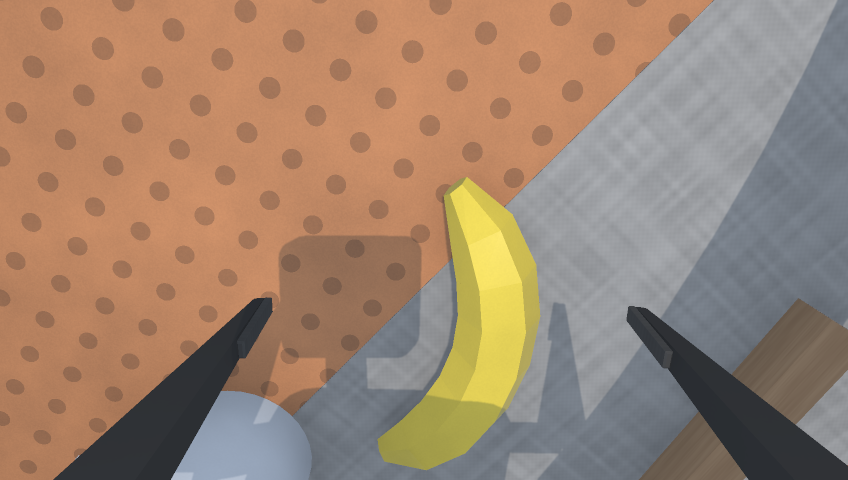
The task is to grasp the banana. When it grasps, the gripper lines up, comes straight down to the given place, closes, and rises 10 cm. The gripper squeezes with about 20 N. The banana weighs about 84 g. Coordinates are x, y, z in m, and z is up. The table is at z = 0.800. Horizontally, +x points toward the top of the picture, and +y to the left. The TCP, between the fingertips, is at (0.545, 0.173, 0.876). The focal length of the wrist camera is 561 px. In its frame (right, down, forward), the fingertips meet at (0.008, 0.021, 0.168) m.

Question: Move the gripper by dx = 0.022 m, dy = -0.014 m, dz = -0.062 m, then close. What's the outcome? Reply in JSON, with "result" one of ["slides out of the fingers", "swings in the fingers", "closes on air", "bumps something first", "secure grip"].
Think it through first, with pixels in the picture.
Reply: Open fingertips: (343, 186) and (613, 193)
Their height above the table: 0.015 m
Way in: clear.
Between the pads: nothing. They close 0.001 m to the side of it.
Answer: {"result": "closes on air"}
